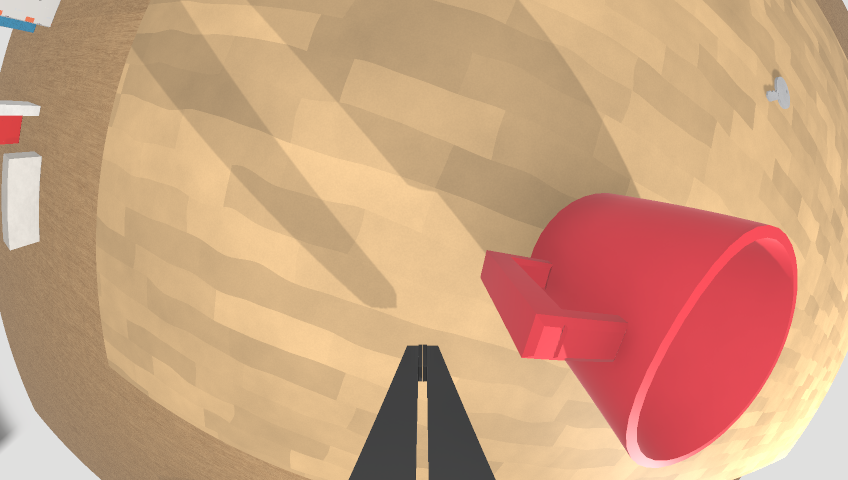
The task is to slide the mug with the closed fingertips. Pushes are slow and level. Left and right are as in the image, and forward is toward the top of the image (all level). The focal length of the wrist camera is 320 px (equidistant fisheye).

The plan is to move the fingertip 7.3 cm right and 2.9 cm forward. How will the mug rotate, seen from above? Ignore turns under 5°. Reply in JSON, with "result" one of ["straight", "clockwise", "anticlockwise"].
{"result": "straight"}
